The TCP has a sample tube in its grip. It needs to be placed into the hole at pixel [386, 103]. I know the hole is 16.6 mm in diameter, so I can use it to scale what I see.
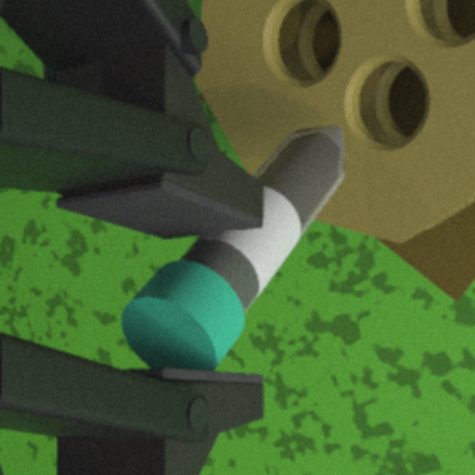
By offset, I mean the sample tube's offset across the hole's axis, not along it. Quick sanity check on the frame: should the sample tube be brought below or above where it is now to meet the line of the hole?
Above
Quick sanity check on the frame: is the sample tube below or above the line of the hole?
Below
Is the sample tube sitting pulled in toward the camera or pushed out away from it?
Pushed out away from the camera, 9 mm.
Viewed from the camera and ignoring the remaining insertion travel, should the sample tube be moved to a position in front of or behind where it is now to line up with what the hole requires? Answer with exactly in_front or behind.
in_front
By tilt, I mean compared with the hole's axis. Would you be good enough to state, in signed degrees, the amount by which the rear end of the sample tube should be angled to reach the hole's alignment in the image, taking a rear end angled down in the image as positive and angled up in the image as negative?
-22°
